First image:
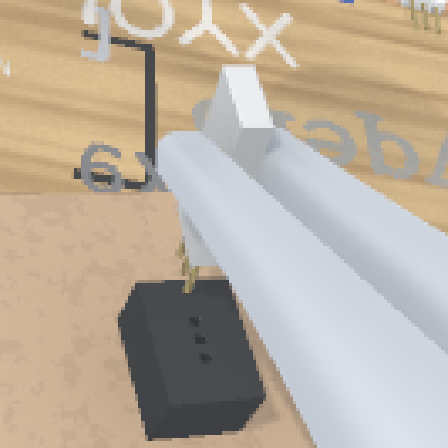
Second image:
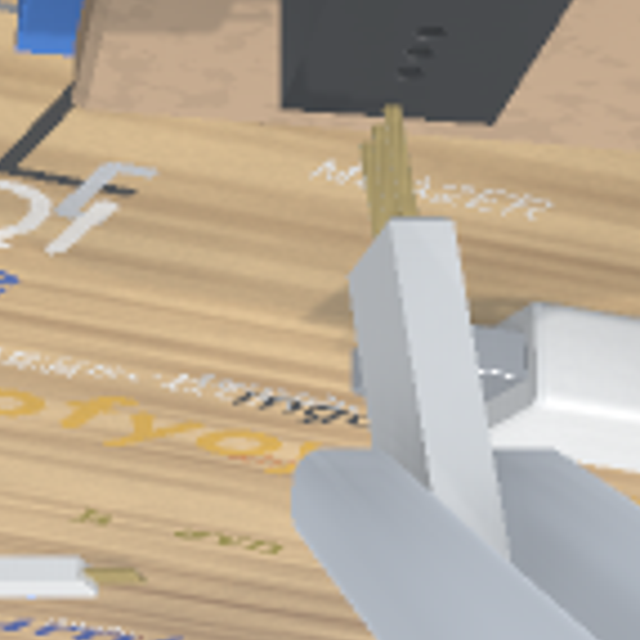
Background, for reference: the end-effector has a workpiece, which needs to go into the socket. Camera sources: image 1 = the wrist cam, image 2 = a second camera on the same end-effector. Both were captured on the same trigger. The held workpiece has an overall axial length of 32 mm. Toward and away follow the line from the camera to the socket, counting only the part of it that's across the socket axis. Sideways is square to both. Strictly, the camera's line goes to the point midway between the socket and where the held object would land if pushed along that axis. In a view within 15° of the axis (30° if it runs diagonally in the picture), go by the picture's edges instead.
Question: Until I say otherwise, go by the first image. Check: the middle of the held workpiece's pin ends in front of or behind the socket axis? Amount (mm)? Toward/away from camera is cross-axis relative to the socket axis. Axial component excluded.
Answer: Behind, 7.3 mm
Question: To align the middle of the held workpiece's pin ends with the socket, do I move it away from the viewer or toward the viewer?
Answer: Toward
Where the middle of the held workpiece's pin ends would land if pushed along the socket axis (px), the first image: x=182, y=274
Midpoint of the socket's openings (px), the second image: x=419, y=54
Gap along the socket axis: 0.3 mm
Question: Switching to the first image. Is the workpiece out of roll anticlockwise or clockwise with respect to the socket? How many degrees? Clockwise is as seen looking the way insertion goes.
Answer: Clockwise, 4.1°
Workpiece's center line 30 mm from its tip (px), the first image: x=244, y=107
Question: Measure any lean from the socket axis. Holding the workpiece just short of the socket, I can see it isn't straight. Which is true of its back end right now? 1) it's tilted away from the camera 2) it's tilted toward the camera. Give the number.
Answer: 2
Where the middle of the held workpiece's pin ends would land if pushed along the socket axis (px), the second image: x=379, y=122
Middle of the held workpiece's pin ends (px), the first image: x=183, y=272
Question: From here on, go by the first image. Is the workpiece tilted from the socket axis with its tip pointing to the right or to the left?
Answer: Right
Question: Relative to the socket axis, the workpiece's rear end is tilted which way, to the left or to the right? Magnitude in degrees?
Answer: Left, 4.5°
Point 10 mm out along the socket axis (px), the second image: x=425, y=224
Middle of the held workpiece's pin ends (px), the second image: x=379, y=127
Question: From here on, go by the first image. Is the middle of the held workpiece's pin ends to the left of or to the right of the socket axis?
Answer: Left
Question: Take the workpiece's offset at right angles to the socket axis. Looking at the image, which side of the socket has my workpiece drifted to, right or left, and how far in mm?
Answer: Left, 5.9 mm
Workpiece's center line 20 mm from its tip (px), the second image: x=432, y=461
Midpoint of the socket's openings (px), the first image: x=200, y=338
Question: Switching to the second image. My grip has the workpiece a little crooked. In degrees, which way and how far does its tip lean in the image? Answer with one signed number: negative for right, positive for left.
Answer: 6.7°
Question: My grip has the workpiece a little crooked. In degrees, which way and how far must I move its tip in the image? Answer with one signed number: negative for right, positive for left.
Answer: -6.7°
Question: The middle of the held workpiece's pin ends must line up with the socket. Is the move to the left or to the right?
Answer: Right
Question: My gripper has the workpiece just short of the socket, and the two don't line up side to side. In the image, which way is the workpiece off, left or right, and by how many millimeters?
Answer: Left, 2.3 mm
